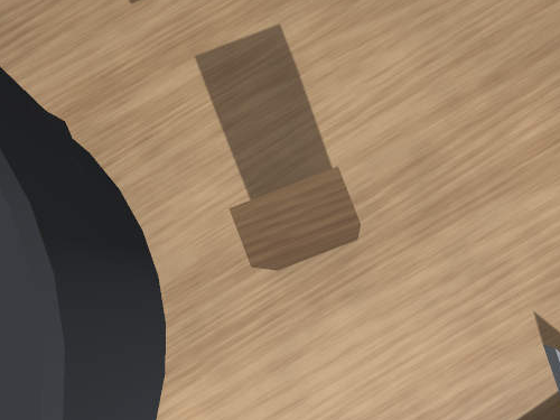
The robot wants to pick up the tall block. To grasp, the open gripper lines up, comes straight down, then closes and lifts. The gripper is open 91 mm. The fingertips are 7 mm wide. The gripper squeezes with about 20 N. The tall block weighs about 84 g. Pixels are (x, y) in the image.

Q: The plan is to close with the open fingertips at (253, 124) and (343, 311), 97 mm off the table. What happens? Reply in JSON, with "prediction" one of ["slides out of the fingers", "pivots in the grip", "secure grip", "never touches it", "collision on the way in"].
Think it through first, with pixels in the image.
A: Way in: clear.
The fingers overlap it by 10 mm from their tips.
Width at the pads: 27 mm
Once gripped, the pads press on it about 5° from head-on.
Weight: about 84 g
Center of mass: (303, 226), 1 mm horizontally from the middle of where it's gripped
The pads can hold that.
Answer: {"prediction": "secure grip"}
